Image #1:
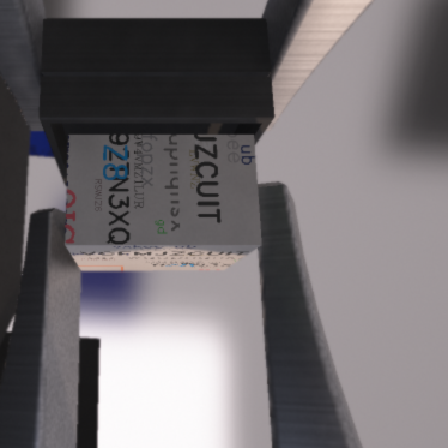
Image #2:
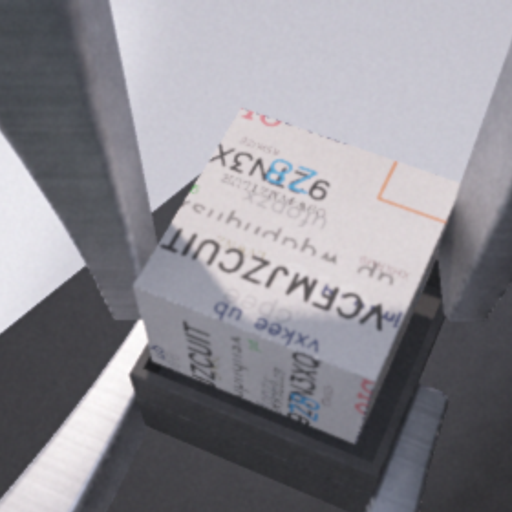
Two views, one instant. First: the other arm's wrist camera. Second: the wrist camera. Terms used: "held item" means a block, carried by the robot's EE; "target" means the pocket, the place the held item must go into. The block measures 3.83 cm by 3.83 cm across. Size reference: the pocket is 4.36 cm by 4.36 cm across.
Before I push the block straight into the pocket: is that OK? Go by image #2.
Yes. It's lined up and straight, so push it straight in.
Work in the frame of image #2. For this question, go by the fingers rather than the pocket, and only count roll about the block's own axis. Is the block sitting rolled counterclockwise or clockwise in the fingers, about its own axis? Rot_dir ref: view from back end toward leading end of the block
Clockwise
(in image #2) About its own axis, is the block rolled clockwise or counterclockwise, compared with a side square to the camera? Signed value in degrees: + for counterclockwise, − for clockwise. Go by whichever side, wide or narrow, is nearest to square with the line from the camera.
-18.9
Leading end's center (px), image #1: [155, 164]
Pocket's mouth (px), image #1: [150, 159]
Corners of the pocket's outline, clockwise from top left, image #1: [49, 122], [262, 122], [222, 185], [71, 185]
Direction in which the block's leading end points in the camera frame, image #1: [0.00, -0.97, 0.26]
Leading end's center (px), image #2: [295, 314]
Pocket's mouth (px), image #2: [303, 315]
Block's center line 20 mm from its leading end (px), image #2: [302, 245]
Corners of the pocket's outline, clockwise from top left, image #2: [245, 190], [455, 266], [372, 463], [142, 368]
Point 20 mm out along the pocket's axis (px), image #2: [311, 248]
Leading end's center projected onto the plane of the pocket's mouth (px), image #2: [295, 320]
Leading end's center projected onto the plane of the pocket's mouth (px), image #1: [155, 157]
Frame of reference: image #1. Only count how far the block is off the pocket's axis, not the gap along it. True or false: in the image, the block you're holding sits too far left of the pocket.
False
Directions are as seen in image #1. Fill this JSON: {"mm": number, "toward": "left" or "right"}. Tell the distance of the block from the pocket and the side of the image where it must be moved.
{"mm": 1.1, "toward": "left"}
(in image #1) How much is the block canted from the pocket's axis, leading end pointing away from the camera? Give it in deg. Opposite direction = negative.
0.0
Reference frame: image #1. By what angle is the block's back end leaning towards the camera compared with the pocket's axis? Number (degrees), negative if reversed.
0.0
